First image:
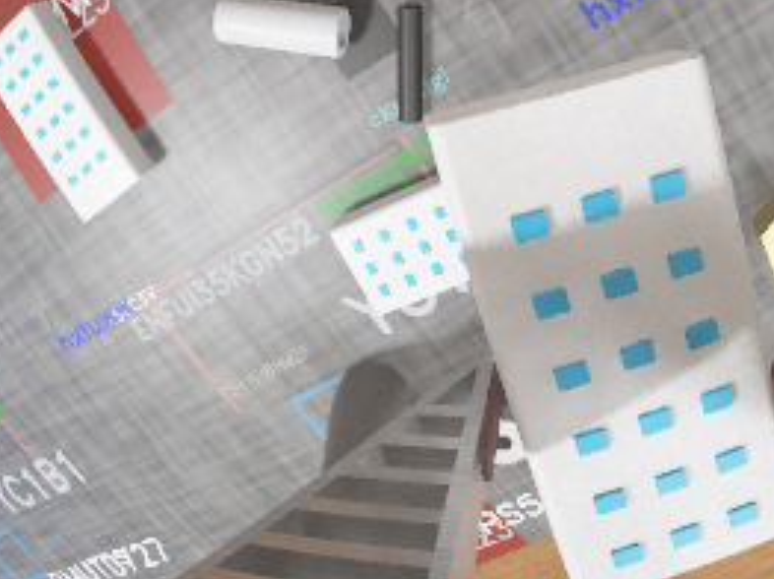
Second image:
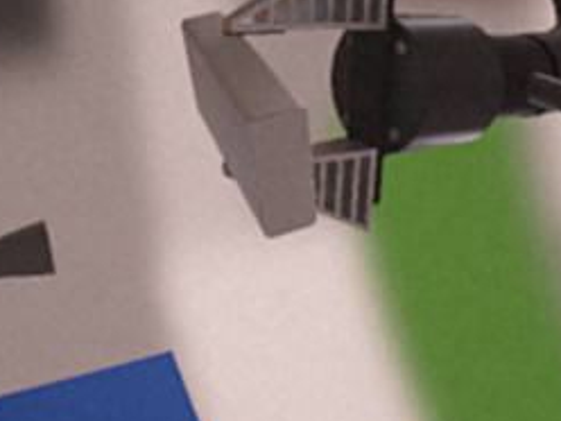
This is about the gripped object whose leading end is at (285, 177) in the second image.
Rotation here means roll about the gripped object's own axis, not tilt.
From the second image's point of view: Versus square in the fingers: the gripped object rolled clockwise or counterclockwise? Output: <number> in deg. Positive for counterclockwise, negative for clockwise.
+13
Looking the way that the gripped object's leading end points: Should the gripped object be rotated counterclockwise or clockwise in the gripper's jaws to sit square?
counterclockwise
